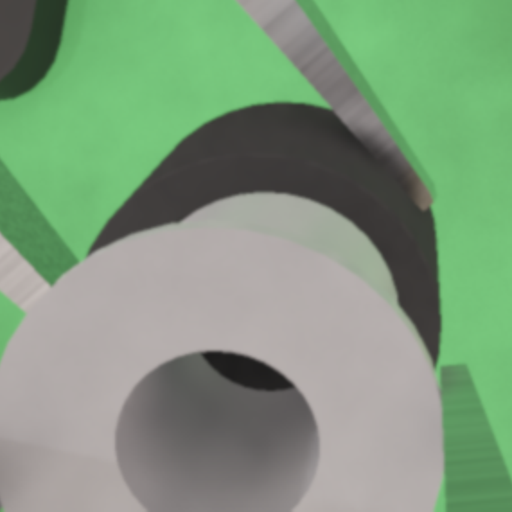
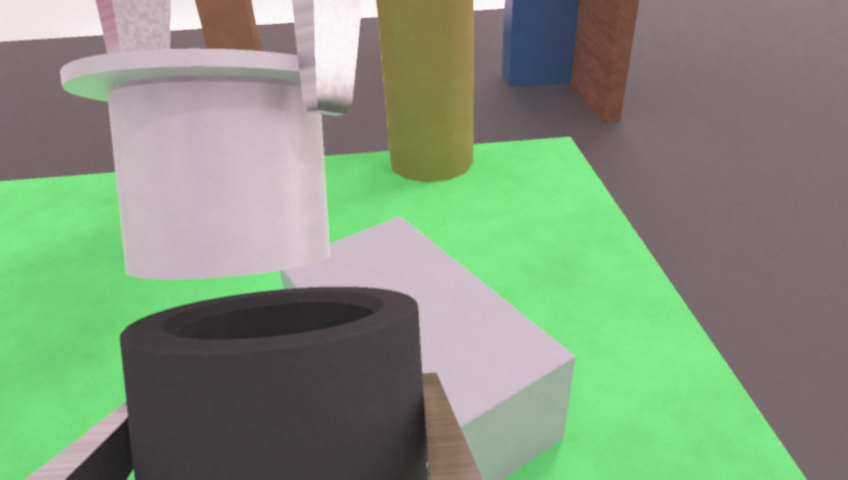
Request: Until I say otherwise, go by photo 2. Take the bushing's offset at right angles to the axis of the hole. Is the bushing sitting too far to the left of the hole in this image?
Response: Yes
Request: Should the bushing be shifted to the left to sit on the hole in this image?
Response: No
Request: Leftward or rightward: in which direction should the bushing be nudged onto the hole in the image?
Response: Rightward
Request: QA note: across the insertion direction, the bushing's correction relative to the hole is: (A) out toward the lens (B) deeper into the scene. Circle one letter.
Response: B
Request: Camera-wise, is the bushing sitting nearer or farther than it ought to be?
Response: nearer
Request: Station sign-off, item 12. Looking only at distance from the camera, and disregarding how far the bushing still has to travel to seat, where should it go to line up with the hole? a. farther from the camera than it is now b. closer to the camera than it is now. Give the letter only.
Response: a
